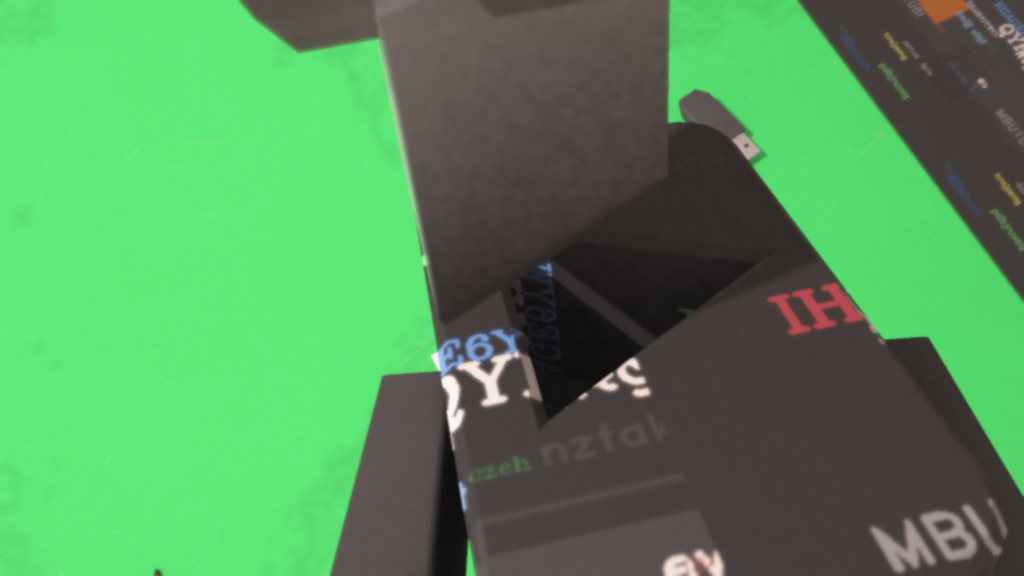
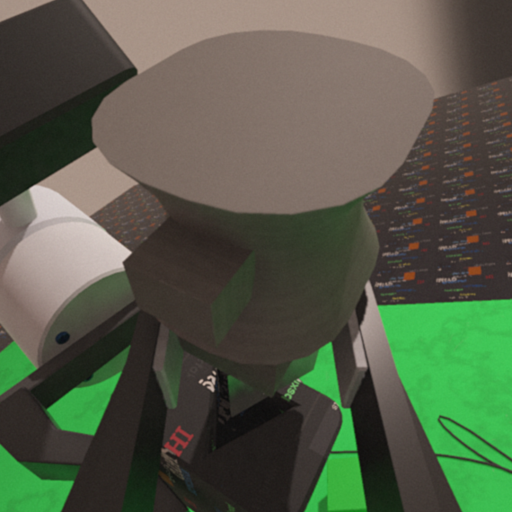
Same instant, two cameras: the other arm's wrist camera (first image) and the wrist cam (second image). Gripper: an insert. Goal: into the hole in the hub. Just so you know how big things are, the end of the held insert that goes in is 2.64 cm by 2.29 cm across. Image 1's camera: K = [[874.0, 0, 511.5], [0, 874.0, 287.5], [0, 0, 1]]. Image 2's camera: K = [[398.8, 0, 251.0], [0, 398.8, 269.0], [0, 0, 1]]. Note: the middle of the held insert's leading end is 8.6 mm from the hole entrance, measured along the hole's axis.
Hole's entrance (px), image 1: [598, 288]
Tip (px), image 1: [504, 219]
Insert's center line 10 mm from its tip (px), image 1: [491, 119]
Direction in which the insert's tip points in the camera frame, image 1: [0.10, 0.78, 0.62]
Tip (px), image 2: [259, 372]
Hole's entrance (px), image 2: [239, 404]
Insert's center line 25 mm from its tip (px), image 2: [261, 323]
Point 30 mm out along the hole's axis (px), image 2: [237, 348]
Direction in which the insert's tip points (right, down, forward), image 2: [-0.01, 0.65, 0.76]
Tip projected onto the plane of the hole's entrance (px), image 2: [259, 386]
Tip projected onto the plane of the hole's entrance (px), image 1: [515, 292]

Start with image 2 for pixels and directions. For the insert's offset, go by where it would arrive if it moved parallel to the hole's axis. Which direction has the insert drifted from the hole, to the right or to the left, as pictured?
It has drifted to the right.

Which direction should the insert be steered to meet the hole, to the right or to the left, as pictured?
It should be steered to the left.

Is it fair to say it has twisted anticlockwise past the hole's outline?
Yes

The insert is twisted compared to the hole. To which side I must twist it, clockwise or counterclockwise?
Clockwise

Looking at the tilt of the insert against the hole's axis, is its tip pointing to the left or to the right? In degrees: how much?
Left, 0.3 degrees

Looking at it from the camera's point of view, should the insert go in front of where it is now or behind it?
front

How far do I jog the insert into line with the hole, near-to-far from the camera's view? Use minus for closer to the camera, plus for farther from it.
-5.5 mm

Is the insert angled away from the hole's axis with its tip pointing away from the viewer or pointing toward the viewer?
Away

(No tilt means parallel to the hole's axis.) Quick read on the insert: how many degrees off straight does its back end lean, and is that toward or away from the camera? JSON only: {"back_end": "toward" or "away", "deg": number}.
{"back_end": "toward", "deg": 1.9}

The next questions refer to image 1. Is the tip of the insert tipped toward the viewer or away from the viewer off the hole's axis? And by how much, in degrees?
Toward, 1.5 degrees

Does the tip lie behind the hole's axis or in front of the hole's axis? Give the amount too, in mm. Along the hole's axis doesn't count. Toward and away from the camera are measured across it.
Behind, 0.8 mm

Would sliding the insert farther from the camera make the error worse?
Yes
